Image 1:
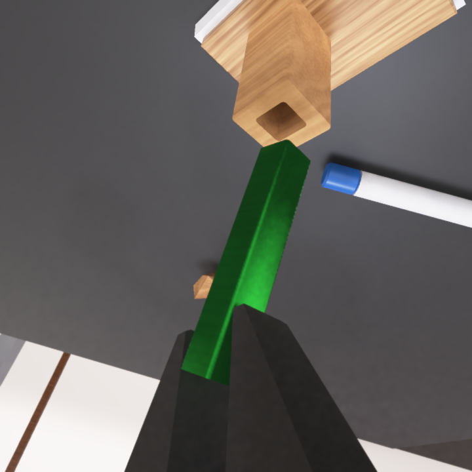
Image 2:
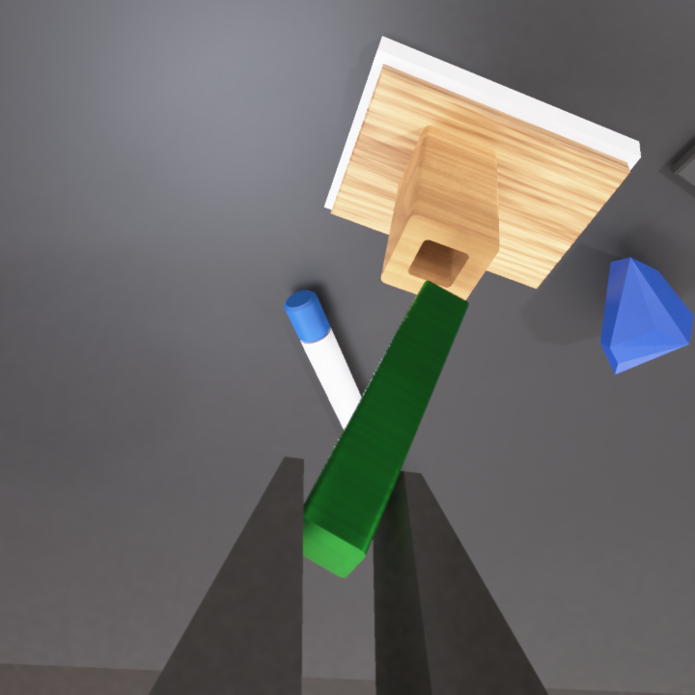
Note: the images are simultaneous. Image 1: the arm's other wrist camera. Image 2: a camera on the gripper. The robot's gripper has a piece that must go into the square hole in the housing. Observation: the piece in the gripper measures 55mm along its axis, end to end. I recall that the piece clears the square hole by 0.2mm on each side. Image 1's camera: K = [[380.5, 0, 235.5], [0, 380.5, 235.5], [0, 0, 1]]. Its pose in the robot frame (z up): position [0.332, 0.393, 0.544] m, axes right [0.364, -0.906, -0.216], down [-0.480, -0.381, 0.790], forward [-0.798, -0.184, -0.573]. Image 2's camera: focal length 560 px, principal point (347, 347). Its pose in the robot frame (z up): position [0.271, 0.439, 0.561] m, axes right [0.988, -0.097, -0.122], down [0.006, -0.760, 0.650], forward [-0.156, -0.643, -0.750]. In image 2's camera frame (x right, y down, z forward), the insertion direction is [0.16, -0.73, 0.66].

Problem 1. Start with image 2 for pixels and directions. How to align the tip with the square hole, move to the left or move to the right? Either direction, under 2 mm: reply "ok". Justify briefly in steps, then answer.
Tip at (437, 307), square hole at (437, 264)
Gap along the axis ≈ 11.2 mm
Pushed straight in, it lands at (440, 271)
Its miss has a component of 3.4 px to the right
Scale that way ≈ 4.86 px/mm
Offset = 3.4 / 4.86 = 0.7 mm
Answer: ok
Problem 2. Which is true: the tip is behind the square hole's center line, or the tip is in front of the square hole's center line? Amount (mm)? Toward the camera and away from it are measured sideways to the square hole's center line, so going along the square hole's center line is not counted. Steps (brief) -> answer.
Image 2: tip at (437, 307), square hole at (437, 264)
Image 1: tip at (285, 155), square hole at (280, 122)
Let g be the gap along the axis, d the offset away from image 2's camera, and s the offset to the right in image 2
s ≈ 0.7 mm
In image 2 it looks 8.4 mm out along the axis: 0.63 g + 0.78 d = 8.4
In image 1 it looks 1.9 mm across the axis (right is positive): 0.9 d + 0.43 s = 1.9
Solving: g = 11.1 mm, d = 1.8 mm
Answer: Behind, 1.8 mm
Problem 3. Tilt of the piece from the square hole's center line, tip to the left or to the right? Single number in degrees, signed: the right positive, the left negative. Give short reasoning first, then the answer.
Tip at (437, 307)
50 mm back along its center line: (337, 518)
If it were straight, that would be at (417, 557)
The difference has a component of 82.4 px to the left
At about 7.38 px/mm, that's 82.4 / 7.38 = 11.2 mm
Its back end leans asin(11.2 / 50) = 13° that way, so its tip points to the right
Answer: 13
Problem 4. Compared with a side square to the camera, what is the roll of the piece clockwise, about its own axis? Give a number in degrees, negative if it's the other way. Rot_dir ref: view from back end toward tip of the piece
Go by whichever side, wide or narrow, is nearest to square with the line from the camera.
5
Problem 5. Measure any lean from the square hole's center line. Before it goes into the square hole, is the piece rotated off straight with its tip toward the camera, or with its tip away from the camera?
It's rotated with its tip away from the camera.
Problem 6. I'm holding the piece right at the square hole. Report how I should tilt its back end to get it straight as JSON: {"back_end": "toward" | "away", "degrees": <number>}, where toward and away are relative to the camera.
{"back_end": "away", "degrees": 6}
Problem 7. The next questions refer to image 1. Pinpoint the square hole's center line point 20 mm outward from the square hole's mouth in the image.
(275, 182)
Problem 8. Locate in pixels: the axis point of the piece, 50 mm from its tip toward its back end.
(218, 356)
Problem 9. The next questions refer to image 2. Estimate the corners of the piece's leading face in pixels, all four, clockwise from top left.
(426, 278), (470, 303), (448, 335), (406, 312)
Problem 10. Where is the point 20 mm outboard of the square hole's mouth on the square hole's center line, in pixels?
(431, 333)
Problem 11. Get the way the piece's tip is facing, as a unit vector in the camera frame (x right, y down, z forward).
[0.38, -0.62, 0.69]
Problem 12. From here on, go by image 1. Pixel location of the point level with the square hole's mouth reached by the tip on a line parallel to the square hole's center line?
(288, 123)
